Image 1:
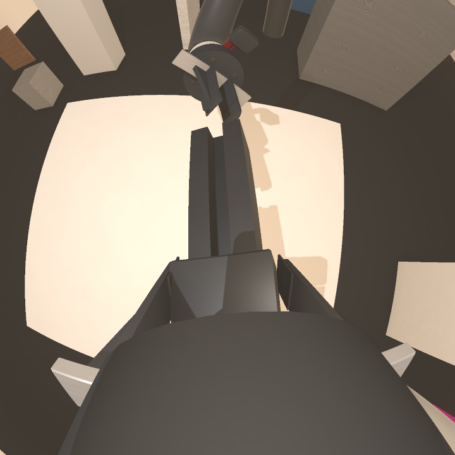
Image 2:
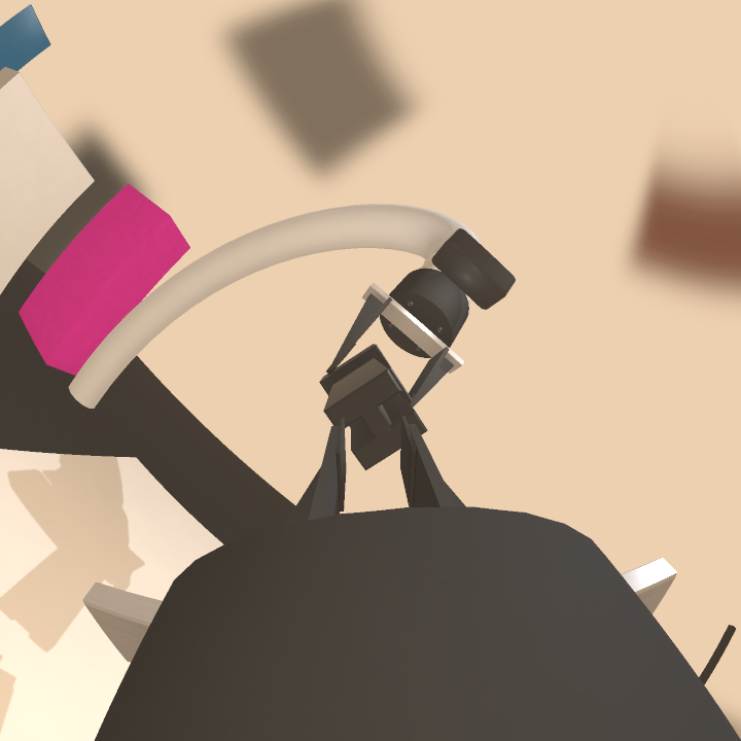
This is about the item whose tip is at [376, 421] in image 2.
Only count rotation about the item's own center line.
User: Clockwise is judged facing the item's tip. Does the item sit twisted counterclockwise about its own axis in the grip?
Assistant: no
